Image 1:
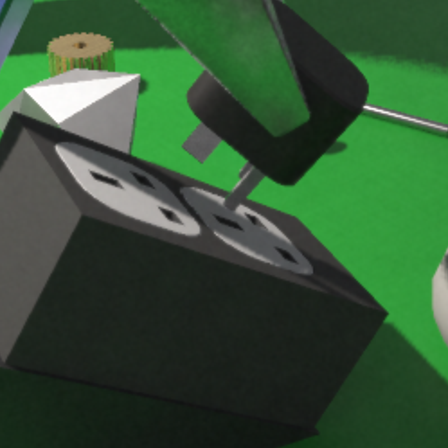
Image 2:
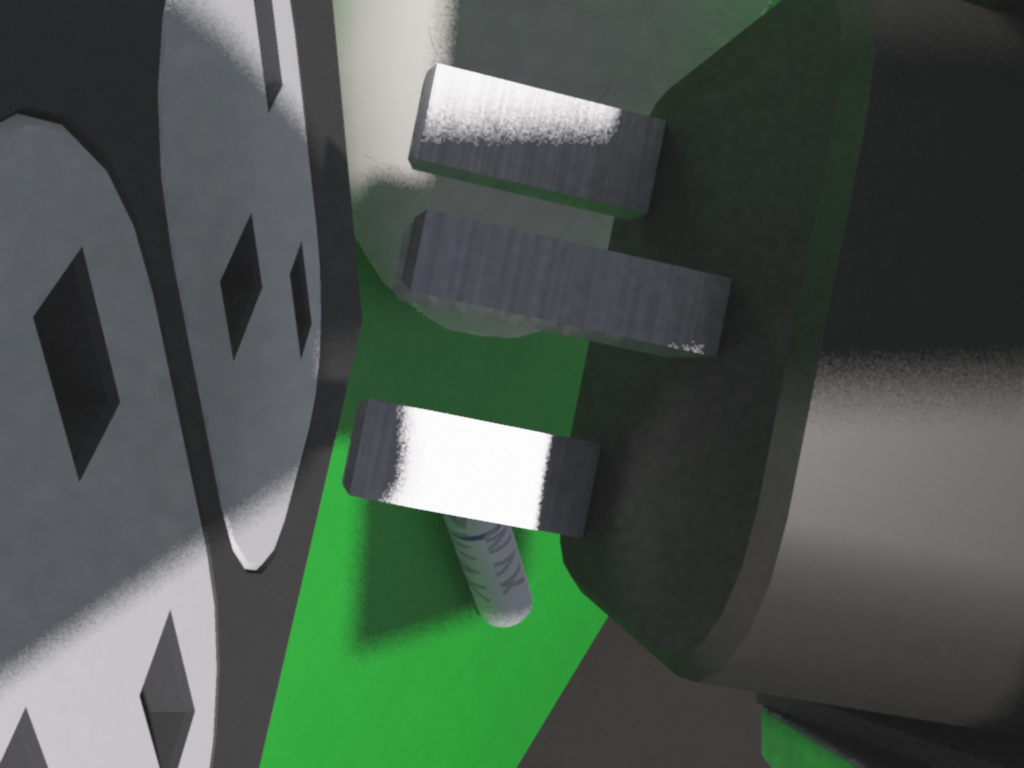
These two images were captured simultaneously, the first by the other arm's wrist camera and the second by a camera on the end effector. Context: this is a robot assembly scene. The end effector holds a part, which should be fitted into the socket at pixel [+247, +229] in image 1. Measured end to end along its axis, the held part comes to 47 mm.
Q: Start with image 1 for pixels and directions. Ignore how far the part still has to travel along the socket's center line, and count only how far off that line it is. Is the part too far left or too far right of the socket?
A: left
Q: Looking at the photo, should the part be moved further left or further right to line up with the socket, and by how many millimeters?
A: Further right, 18.1 mm
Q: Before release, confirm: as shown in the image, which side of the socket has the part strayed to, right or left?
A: Left
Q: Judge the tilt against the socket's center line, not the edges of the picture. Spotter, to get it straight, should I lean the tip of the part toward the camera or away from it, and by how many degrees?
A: Toward the camera, 11°
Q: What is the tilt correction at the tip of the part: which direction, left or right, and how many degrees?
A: Right, 11°
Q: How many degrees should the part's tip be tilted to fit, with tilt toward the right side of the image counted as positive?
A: 11°
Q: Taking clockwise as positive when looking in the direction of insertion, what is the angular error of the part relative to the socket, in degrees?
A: 34°
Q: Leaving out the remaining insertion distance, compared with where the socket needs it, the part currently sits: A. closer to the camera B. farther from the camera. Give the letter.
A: A
